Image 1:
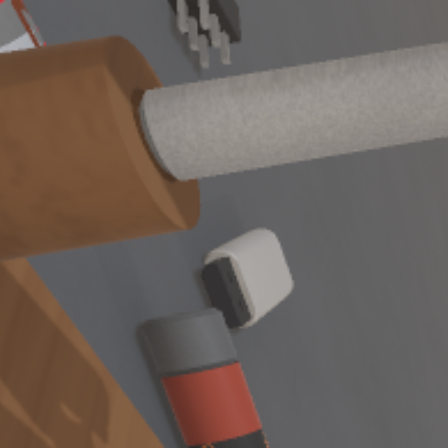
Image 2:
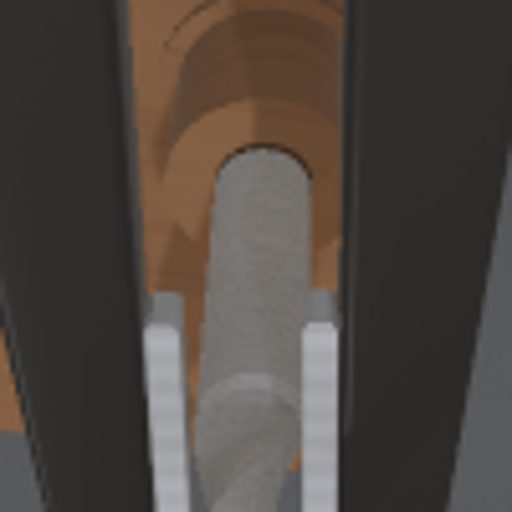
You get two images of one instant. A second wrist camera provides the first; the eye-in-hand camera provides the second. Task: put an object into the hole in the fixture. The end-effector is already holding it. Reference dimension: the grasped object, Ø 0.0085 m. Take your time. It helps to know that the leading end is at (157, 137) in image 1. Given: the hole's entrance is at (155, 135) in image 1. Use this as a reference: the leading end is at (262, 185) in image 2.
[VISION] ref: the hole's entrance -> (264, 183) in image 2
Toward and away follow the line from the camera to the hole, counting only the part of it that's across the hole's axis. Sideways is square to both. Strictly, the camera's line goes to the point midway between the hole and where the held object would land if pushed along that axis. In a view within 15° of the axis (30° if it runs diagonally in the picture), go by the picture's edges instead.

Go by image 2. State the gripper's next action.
It's lined up and straight, so slide it straight in.
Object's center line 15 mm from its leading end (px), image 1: (307, 112)
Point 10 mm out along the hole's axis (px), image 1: (256, 119)
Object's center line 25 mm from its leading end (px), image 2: (257, 312)
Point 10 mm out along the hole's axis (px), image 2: (262, 230)
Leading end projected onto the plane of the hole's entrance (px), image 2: (262, 184)
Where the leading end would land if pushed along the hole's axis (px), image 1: (156, 137)
